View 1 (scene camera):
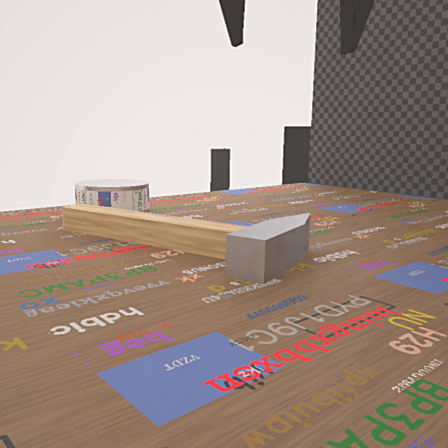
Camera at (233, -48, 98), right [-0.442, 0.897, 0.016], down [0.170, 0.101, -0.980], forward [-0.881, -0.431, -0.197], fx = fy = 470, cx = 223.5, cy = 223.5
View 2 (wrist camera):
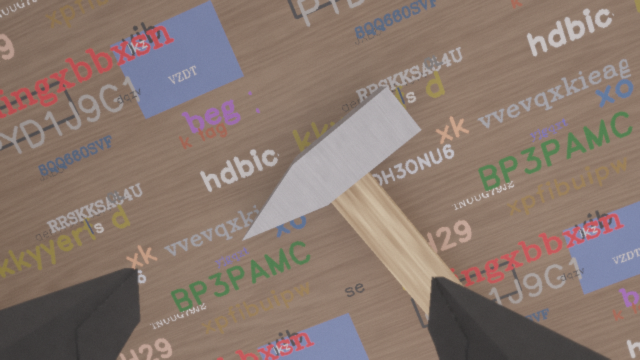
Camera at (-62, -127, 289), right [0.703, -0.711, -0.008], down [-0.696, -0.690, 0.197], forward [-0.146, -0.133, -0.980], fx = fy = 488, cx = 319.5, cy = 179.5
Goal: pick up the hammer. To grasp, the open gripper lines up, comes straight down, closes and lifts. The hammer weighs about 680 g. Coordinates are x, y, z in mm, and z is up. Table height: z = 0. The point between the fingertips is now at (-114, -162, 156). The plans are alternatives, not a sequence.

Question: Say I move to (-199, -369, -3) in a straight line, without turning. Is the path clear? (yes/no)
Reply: no

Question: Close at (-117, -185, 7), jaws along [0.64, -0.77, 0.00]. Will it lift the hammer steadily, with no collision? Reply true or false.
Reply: false

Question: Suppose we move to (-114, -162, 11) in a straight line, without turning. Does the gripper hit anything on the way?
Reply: Yes
